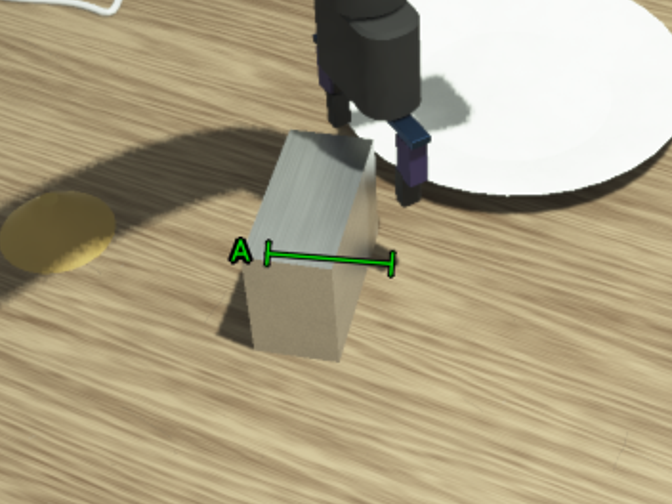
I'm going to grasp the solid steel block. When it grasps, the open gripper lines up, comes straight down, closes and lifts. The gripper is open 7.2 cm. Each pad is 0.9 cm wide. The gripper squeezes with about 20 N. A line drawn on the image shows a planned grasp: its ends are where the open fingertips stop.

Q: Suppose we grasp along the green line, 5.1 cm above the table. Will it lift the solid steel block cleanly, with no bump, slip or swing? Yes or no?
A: No
